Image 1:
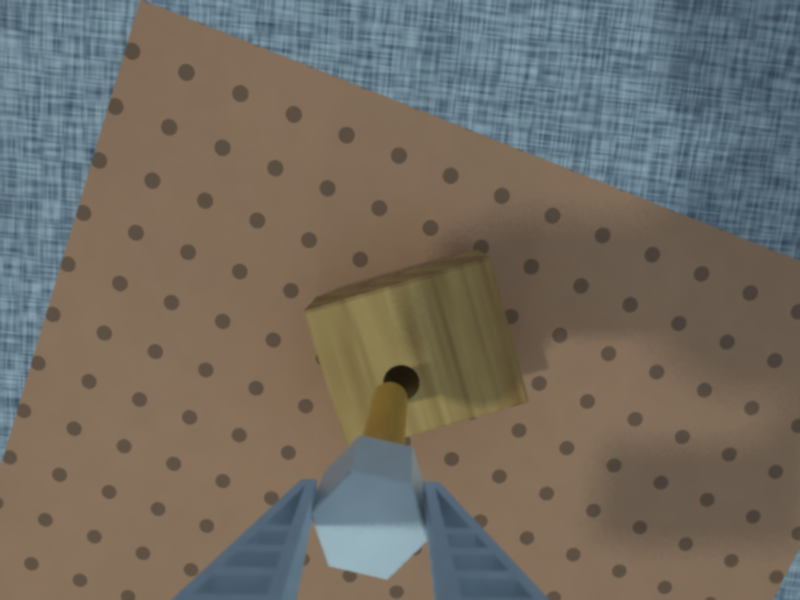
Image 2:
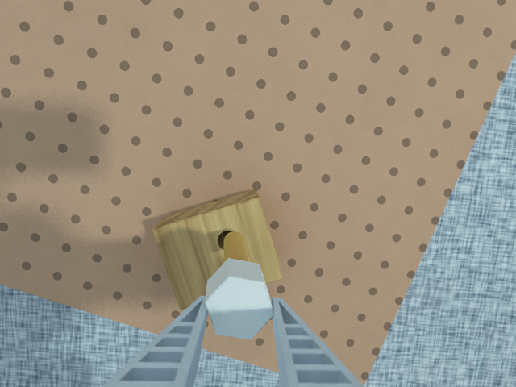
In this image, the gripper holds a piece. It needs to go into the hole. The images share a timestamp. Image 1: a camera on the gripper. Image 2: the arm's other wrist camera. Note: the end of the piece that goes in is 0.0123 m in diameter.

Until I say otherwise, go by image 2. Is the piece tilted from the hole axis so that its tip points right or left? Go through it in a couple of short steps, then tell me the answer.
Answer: Tip at (234,241)
50 mm back along its center line: (236,272)
If it were straight, that would be at (232,272)
The difference has a component of 4.2 px right
At about 2.21 px/mm, that's 4.2 / 2.21 = 1.9 mm
Its tail end leans asin(1.9 / 50) = 2° that way, so its tip points left
So: left
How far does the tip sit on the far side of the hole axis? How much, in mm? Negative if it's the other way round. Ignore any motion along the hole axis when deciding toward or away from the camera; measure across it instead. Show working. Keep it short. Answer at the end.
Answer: Image 2: tip at (234,241), hole at (228,240)
Image 1: tip at (389,399), hole at (401,382)
Let g be the gap along the axis, d the offset away from image 2's camera, and s the offset to the right in image 2
s ≈ 3.7 mm
In image 2 it looks 0.1 mm out along the axis: 0.28 g + 0.96 d - 0.03 s = 0.1
In image 1 it looks 5.5 mm out along the axis: 0.28 g - 0.96 d - 0.1 s = 5.5
Solving: g = 10.9 mm, d = -2.9 mm
So: -2.9
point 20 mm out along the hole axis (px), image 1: (401,399)
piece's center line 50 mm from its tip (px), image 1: (380,457)
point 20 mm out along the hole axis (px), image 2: (227,250)
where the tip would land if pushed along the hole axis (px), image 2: (234,236)
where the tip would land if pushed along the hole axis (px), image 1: (390,389)
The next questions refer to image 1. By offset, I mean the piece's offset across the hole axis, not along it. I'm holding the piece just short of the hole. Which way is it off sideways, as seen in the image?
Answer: Left.
